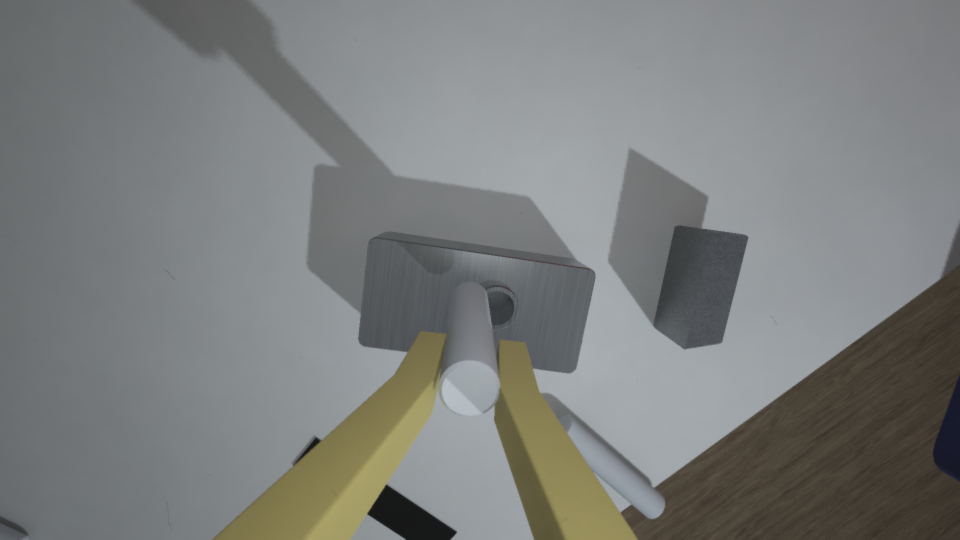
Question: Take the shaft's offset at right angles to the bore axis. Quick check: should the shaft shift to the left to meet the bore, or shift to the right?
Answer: It should shift to the right.
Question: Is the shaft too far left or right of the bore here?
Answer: left
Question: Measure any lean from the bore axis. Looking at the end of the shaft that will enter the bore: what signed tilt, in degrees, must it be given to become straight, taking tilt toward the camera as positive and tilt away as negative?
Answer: -2.4°
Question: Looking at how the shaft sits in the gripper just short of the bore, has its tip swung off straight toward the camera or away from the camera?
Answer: Its tip has swung 2.4° toward the camera.
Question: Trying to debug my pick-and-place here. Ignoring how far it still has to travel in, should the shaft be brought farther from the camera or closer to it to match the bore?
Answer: Farther
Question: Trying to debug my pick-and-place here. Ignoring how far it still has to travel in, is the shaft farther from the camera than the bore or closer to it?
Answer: Closer
